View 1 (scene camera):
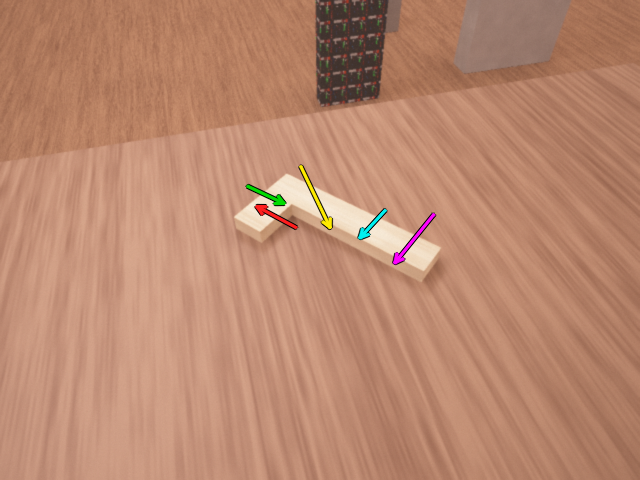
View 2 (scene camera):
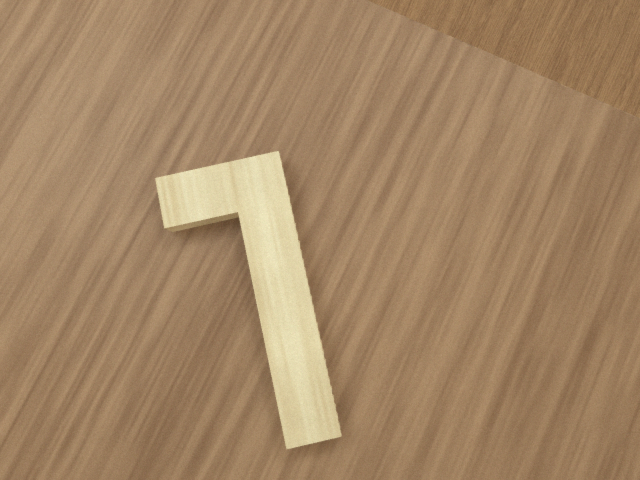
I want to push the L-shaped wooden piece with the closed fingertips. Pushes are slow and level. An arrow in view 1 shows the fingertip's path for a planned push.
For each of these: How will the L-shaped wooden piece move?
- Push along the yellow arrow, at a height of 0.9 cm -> It slides, and turns counterclockwise by about 25° (seen from above).
